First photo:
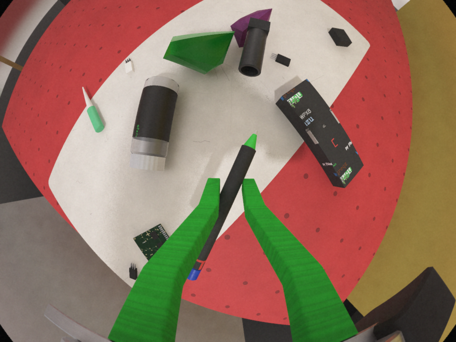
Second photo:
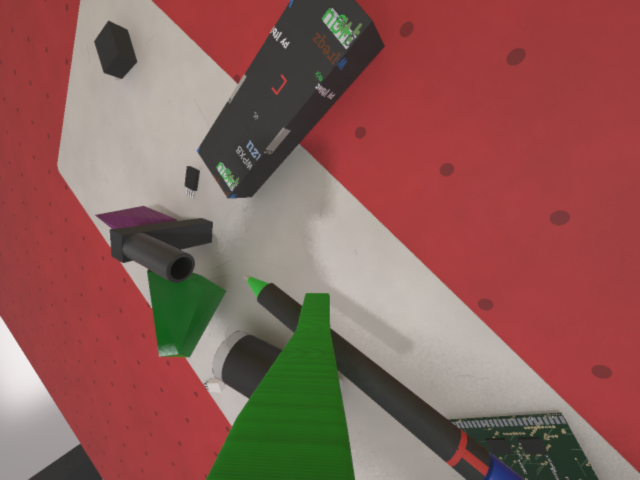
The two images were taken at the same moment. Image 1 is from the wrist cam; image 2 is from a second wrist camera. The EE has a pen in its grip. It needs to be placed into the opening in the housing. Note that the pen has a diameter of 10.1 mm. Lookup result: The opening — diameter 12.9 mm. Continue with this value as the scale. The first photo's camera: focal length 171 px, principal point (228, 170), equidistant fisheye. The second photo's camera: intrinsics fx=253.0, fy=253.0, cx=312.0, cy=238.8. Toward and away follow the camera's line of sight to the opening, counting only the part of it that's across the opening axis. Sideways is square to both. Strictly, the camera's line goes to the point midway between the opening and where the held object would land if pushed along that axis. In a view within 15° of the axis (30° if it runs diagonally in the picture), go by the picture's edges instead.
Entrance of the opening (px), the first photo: (249, 71)
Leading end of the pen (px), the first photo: (256, 130)
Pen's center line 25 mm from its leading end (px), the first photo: (241, 164)
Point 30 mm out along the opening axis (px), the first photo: (242, 106)
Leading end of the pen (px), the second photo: (244, 275)
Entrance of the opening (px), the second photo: (181, 268)
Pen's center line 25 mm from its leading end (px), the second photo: (285, 308)
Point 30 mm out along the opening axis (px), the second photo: (221, 288)
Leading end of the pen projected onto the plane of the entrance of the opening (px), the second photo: (180, 246)
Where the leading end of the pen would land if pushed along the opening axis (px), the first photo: (266, 74)
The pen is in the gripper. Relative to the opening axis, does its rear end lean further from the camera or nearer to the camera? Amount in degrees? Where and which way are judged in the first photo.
5° nearer
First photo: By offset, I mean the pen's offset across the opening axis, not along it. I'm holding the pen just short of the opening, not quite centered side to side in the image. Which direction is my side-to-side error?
Rightward.
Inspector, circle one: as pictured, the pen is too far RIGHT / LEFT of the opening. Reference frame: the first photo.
Right
